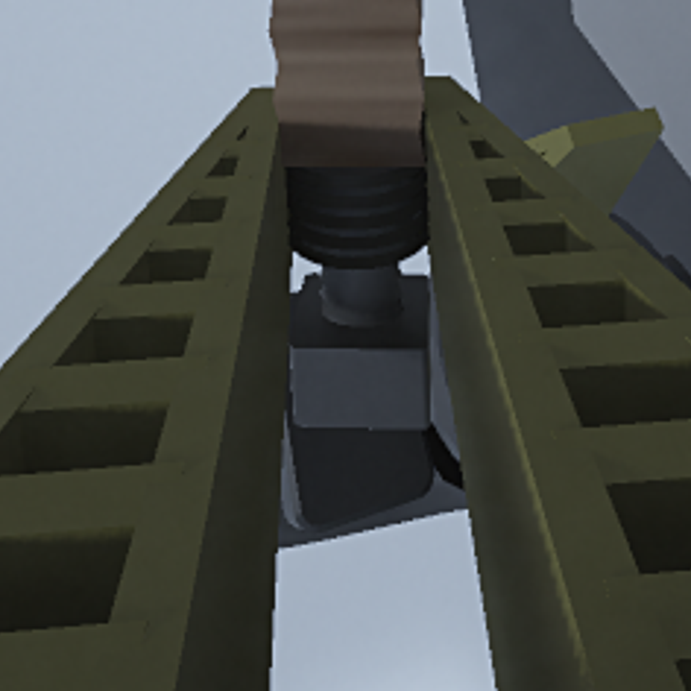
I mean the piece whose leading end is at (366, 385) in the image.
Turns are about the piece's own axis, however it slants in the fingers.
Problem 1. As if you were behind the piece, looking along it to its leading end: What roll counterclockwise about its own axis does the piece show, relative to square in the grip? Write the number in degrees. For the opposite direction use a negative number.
-7
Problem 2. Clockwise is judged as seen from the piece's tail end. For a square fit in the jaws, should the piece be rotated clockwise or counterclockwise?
Counterclockwise
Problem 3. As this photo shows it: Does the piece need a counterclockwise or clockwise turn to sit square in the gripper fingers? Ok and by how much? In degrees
Counterclockwise, 7°
